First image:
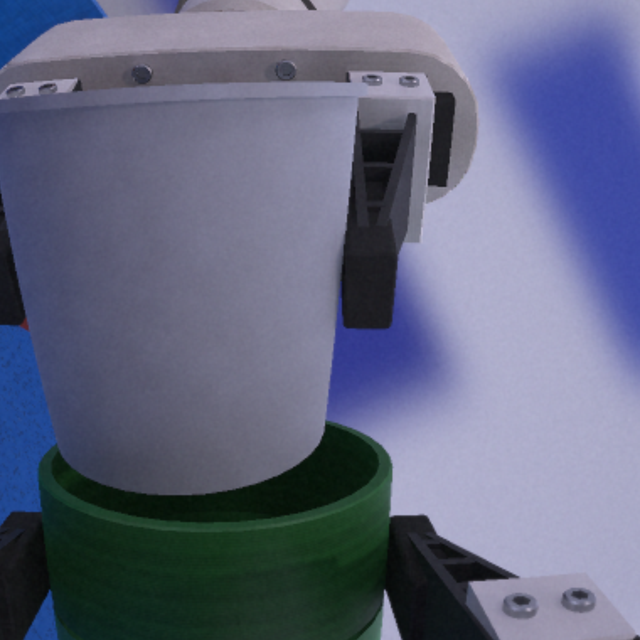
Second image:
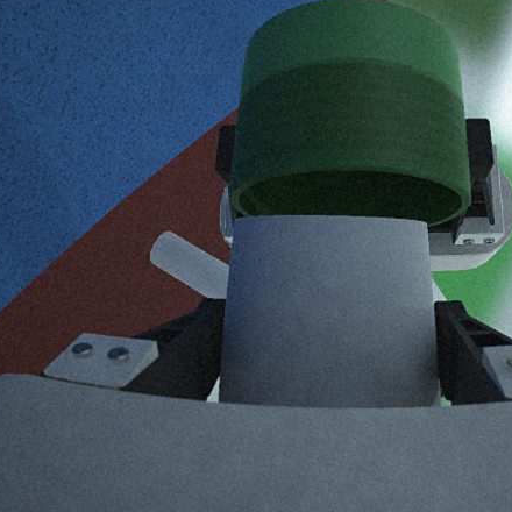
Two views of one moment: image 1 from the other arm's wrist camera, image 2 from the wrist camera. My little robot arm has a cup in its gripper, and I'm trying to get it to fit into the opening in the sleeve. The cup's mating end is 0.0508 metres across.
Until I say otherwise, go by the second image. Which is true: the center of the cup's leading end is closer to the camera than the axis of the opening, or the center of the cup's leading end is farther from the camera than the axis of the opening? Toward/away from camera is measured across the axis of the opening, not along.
Closer
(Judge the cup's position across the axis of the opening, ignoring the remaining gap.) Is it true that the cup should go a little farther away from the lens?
Yes
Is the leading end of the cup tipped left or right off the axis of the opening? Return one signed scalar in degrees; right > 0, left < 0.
0
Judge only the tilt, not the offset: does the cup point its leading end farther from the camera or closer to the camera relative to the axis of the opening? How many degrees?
10 degrees closer
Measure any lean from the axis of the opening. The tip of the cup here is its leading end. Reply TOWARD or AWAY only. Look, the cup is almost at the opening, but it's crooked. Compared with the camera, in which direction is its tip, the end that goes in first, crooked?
TOWARD
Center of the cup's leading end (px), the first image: (190, 424)
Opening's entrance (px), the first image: (214, 455)
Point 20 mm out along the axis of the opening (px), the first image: (213, 349)
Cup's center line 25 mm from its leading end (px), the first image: (182, 297)
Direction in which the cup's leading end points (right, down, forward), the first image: [0.02, 0.94, 0.35]
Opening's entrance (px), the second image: (350, 208)
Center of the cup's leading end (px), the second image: (330, 223)
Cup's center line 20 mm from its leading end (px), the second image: (329, 298)
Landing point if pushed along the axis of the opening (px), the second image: (331, 205)
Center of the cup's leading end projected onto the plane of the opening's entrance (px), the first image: (190, 449)
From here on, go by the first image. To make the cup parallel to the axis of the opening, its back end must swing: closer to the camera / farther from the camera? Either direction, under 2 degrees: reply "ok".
Farther
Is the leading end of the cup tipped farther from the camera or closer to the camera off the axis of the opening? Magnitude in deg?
10 degrees farther
